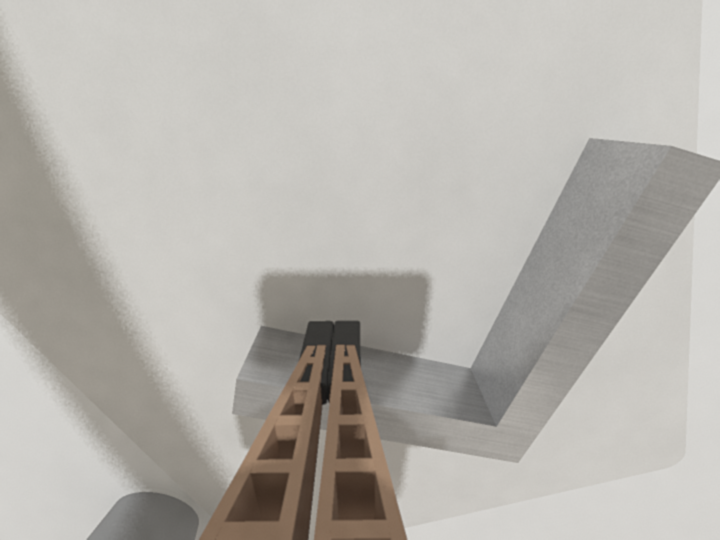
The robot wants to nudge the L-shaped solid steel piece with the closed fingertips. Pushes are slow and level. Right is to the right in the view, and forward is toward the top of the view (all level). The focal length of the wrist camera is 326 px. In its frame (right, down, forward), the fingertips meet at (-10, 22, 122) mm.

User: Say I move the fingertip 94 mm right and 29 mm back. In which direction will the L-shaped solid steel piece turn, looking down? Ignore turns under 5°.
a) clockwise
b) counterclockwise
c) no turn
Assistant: c

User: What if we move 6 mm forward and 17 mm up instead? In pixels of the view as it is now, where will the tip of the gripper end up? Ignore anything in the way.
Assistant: (330, 346)

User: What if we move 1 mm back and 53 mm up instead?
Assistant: (319, 469)

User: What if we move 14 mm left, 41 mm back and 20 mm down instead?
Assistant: (311, 374)
